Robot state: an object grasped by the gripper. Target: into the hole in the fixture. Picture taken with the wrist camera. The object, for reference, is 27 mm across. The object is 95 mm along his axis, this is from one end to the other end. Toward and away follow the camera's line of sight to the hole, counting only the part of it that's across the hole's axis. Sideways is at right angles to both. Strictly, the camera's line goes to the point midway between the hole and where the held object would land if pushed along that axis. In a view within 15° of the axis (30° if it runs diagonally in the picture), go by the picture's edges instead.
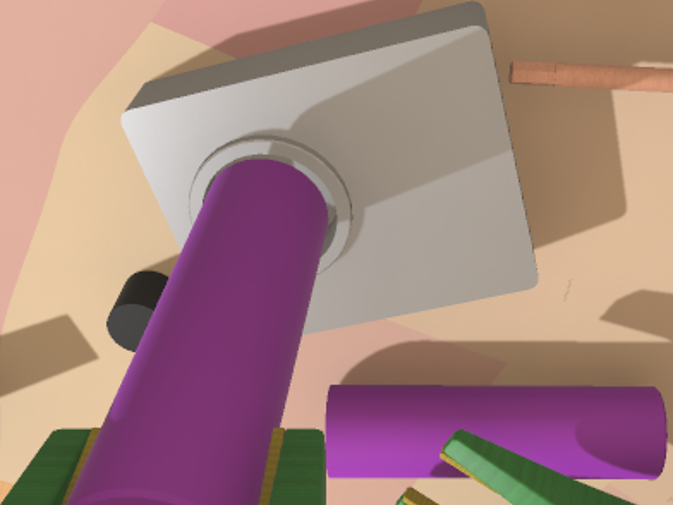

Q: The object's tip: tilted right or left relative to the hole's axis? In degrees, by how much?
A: right, 0.8°
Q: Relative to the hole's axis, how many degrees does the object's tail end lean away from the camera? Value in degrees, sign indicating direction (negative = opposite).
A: 3.3
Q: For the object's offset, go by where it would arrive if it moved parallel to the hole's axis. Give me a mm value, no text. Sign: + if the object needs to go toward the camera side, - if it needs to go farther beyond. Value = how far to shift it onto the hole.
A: -6
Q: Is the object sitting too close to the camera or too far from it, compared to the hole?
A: Too close
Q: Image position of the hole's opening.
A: [270, 216]
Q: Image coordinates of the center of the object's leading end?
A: [268, 213]
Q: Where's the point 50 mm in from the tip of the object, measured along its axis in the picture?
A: [219, 356]
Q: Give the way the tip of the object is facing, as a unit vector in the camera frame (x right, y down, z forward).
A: [0.03, -0.63, 0.77]
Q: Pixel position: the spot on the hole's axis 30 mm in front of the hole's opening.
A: [249, 284]
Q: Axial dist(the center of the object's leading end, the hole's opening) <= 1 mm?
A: no
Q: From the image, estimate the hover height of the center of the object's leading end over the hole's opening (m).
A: 0.010 m
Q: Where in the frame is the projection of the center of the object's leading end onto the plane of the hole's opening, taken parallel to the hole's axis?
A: [274, 192]
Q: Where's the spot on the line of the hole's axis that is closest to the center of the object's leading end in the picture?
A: [263, 237]
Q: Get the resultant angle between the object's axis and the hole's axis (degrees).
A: 3.4°
